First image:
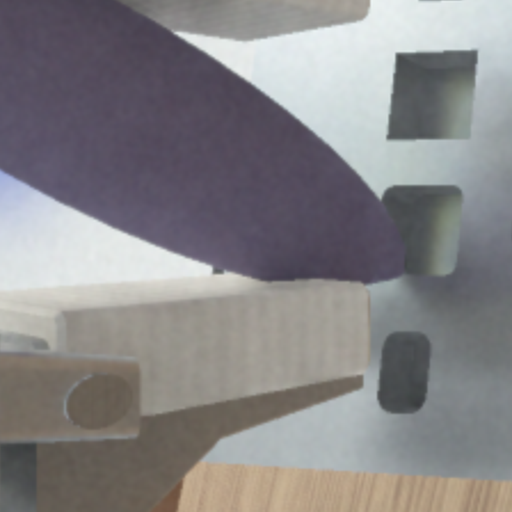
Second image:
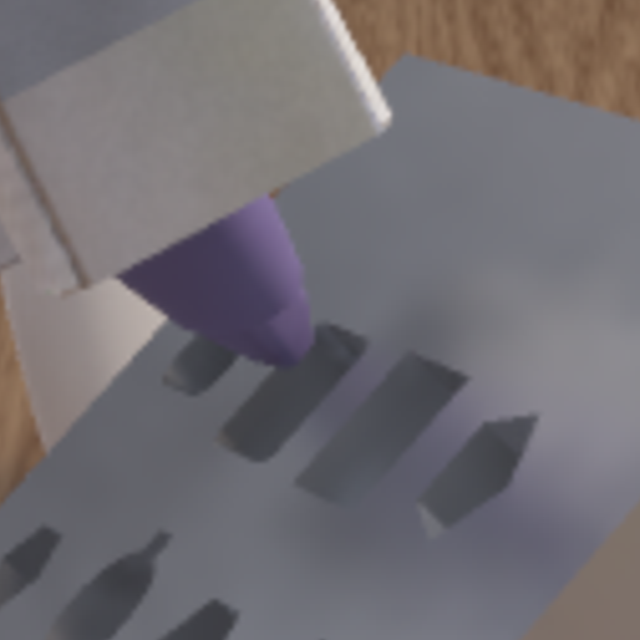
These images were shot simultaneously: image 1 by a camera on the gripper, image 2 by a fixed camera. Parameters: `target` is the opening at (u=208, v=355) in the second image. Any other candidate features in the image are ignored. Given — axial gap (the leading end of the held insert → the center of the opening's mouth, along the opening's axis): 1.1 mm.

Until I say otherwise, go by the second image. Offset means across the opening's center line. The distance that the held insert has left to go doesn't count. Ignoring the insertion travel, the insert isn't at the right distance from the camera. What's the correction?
Move it farther from the camera.
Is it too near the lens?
Yes
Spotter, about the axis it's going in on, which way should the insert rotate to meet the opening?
Clockwise
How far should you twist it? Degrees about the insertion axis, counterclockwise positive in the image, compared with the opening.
-14.4
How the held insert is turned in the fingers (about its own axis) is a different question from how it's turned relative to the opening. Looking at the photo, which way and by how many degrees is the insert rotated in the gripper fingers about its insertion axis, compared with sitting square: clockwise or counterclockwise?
counterclockwise, 16.4°
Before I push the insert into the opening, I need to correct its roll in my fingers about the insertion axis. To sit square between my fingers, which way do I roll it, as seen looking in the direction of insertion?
Clockwise
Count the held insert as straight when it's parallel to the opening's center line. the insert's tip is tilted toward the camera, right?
no
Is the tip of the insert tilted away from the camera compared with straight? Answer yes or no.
yes
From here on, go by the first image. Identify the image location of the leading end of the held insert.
(394, 262)
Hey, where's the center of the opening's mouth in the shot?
(404, 372)
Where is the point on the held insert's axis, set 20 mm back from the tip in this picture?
(280, 200)
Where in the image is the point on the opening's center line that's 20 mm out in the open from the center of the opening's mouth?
(291, 377)
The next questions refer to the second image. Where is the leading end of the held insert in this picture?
(282, 349)
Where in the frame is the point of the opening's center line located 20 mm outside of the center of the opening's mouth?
(25, 185)
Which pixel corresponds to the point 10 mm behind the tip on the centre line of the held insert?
(212, 263)
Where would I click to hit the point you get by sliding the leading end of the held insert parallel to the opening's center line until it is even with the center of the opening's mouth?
(292, 358)
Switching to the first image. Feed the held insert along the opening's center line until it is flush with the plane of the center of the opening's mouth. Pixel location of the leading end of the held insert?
(399, 262)
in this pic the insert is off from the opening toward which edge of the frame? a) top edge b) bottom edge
a
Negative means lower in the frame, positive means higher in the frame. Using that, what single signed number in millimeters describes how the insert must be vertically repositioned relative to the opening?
-14.4 mm
